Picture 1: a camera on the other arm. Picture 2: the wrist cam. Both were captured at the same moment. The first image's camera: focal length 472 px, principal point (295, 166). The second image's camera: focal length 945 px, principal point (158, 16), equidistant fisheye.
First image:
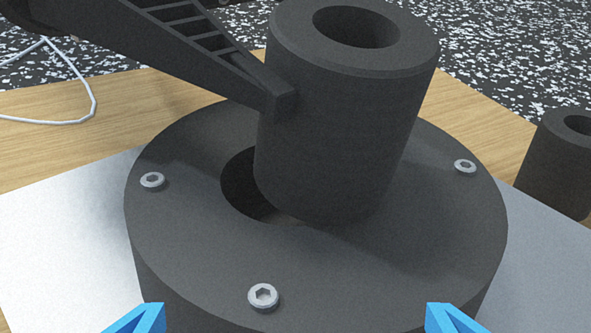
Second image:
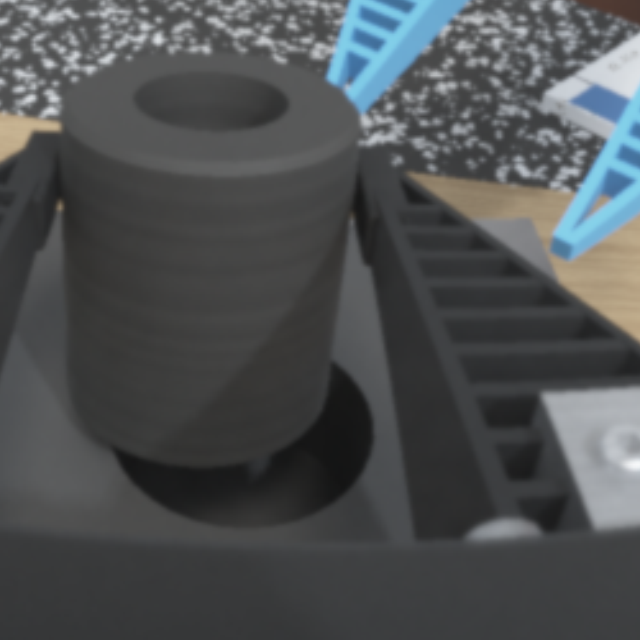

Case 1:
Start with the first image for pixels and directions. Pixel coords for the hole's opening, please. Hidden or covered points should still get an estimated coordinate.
(288, 178)
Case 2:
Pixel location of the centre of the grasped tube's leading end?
(321, 173)
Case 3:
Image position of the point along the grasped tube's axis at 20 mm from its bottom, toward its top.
(334, 118)
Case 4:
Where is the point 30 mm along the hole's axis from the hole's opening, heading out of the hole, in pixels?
(294, 86)
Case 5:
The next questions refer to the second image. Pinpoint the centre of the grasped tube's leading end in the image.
(196, 377)
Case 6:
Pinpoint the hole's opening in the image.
(241, 420)
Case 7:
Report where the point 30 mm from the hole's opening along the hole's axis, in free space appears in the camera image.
(257, 270)
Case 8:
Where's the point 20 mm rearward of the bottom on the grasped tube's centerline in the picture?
(203, 268)
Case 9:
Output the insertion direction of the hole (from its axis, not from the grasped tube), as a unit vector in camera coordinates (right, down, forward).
[-0.01, 0.91, 0.42]
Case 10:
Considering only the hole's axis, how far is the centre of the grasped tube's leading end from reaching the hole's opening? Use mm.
3 mm
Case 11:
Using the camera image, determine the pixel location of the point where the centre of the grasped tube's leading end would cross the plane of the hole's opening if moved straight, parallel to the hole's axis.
(196, 389)
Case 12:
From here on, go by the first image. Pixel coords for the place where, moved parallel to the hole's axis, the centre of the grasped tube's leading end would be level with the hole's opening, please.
(320, 180)
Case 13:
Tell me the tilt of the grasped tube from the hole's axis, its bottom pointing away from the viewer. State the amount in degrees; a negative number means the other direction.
5.6
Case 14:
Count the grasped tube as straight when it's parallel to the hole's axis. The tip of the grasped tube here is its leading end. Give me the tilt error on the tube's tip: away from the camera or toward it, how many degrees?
Away from the camera, 5.6°
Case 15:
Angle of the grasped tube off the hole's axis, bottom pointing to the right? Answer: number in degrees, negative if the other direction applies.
-5.2
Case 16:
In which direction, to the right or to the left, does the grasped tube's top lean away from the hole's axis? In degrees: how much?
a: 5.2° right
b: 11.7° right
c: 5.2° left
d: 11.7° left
a
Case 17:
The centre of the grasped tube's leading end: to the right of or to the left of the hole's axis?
Right
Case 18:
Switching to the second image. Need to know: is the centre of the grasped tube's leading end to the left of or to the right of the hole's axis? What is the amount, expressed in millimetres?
7 mm left
